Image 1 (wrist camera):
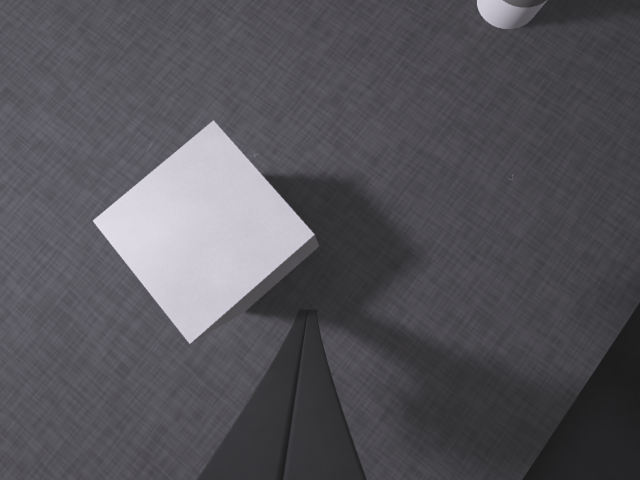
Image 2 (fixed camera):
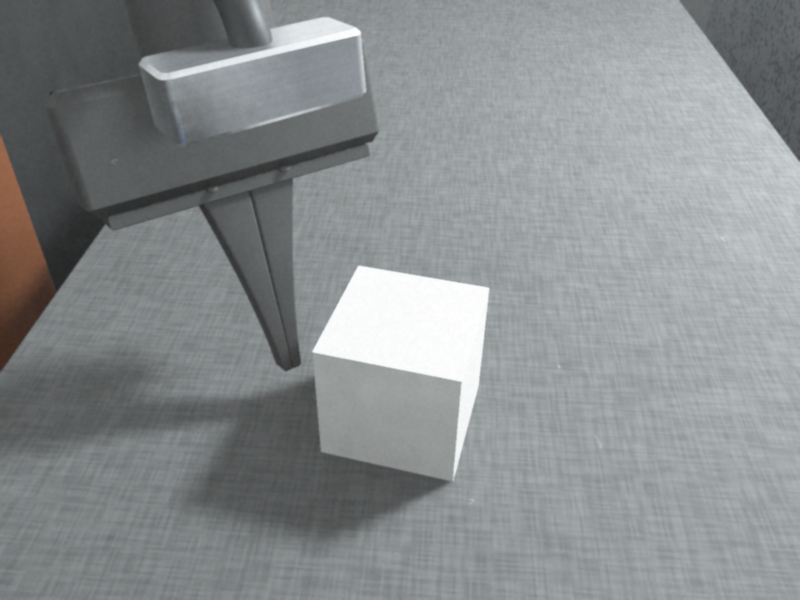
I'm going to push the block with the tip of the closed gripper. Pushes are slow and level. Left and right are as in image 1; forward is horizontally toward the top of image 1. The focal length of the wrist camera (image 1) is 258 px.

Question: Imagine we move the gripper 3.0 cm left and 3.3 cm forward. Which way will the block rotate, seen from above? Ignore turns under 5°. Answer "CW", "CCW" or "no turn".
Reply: no turn

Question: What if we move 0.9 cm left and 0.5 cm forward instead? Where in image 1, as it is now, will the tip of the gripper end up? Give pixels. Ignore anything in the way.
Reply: (292, 308)
